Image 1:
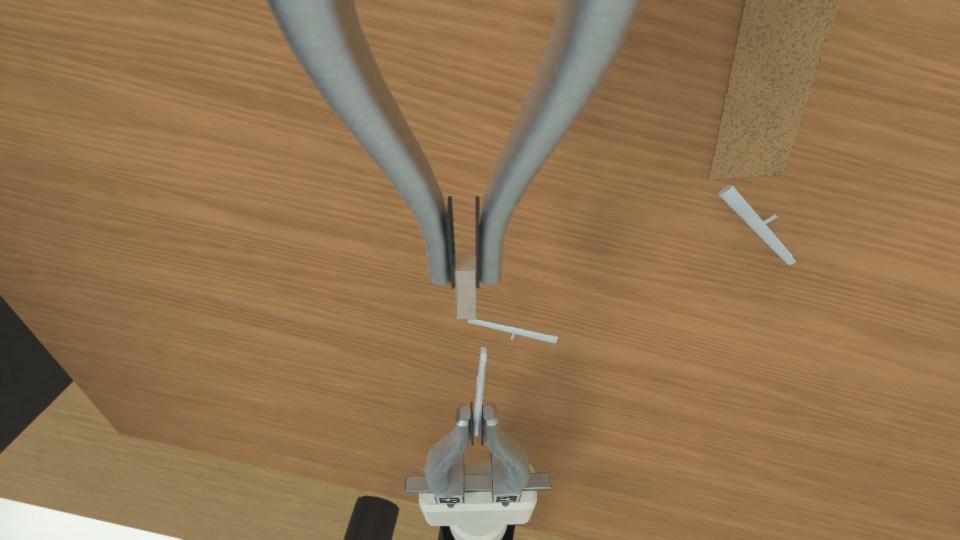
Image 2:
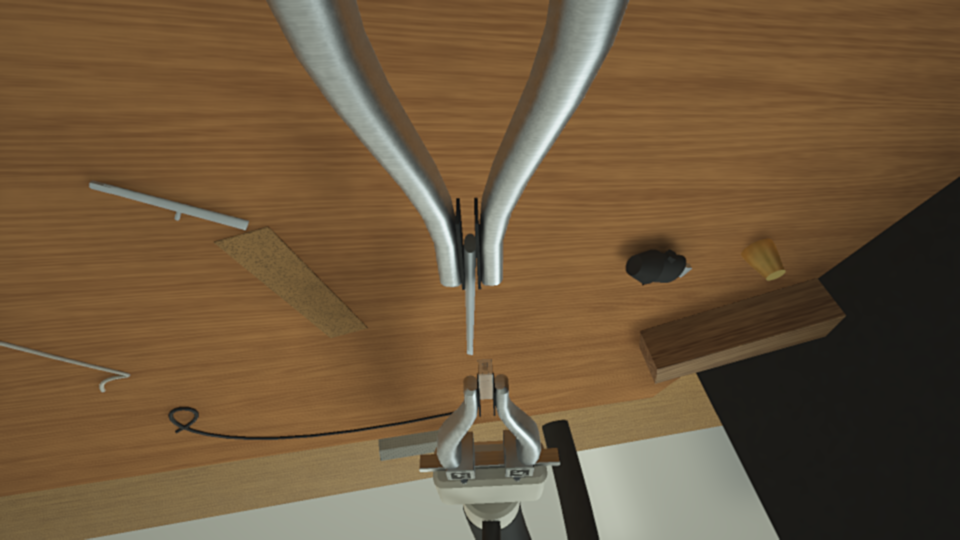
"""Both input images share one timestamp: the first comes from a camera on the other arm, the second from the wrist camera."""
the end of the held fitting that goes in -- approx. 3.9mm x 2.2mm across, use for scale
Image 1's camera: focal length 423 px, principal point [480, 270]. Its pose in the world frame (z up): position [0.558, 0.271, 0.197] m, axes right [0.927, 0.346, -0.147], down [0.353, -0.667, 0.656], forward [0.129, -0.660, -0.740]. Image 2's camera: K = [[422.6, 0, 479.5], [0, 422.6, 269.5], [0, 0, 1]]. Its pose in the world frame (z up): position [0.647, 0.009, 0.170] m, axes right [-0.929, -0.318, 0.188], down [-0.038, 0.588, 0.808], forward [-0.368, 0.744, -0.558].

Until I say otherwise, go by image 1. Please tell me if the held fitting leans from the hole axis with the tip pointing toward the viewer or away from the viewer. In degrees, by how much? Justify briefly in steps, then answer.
Tip at [483, 350]
50 mm back along its center line: [477, 414]
If it were straight, that would be at [483, 408]
The difference has a component of 6.6 px toward the viewer
At about 2.18 px/mm, that's 6.6 / 2.18 = 3.0 mm
Its rear end leans asin(3.0 / 50) = 3° that way, so its tip points away from the viewer
=> 3° away
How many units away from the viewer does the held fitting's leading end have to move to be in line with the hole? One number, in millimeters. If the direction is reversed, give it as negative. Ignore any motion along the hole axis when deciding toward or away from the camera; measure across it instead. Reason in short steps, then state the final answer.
Image 1: tip at [483, 350], hole at [467, 310]
Image 2: tip at [469, 351], hole at [485, 366]
Let g be the gap along the axis, d the offset away from image 1's camera, and s the offset to the right in image 1
s ≈ 5.6 mm
In image 1 it looks 14.6 mm out along the axis: 0.59 g - 0.81 d + 0.03 s = 14.6
In image 2 it looks 6.0 mm out along the axis: 0.48 g + 0.88 d + 0.01 s = 6.0
Solving: g = 19.3 mm, d = -3.8 mm
=> 3.8
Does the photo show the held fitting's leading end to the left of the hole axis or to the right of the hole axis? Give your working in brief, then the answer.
Tip at [483, 350], hole at [467, 310]
Gap along the axis ≈ 19.4 mm
Pushed straight in, it lands at [484, 319]
Its miss has a component of 17.2 px to the right
Scale that way ≈ 3.06 px/mm
Offset = 17.2 / 3.06 = 5.6 mm
=> right
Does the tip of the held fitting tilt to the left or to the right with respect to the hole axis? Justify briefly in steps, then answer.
Tip at [483, 350]
50 mm back along its center line: [477, 414]
If it were straight, that would be at [483, 408]
The difference has a component of 5.6 px to the left
At about 2.25 px/mm, that's 5.6 / 2.25 = 2.5 mm
Its rear end leans asin(2.5 / 50) = 3° that way, so its tip points to the right
=> right
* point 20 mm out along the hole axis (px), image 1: [468, 342]
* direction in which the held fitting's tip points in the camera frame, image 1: [0.05, -0.70, -0.71]
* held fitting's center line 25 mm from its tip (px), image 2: [470, 317]
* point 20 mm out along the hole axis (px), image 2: [484, 341]
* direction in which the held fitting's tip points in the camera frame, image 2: [-0.02, 0.62, 0.79]
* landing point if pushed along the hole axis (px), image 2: [472, 374]
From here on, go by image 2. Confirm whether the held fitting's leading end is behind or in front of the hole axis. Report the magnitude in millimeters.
3.6 mm in front
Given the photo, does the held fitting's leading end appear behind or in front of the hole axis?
in front
